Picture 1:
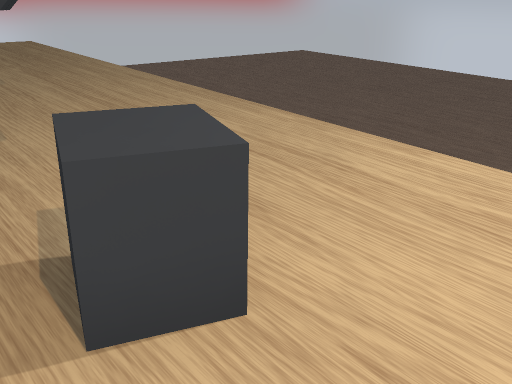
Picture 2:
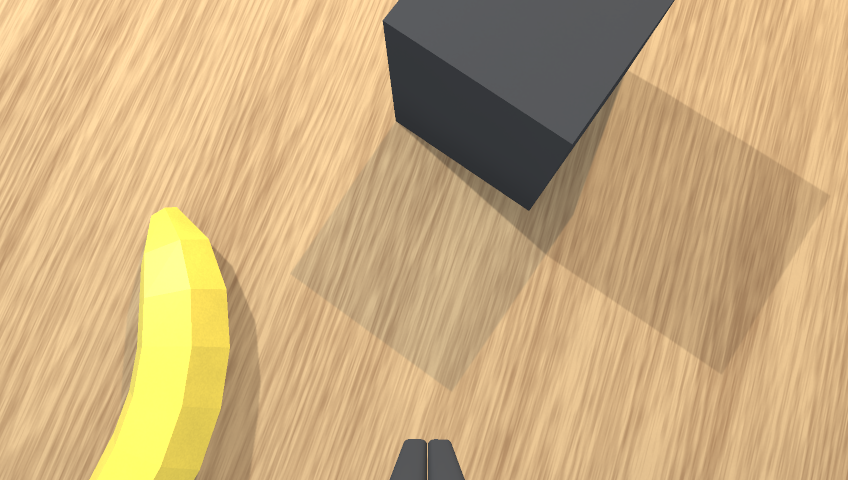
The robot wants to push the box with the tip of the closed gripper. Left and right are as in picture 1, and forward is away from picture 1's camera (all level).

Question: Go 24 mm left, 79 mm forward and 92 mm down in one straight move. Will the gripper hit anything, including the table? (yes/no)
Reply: no
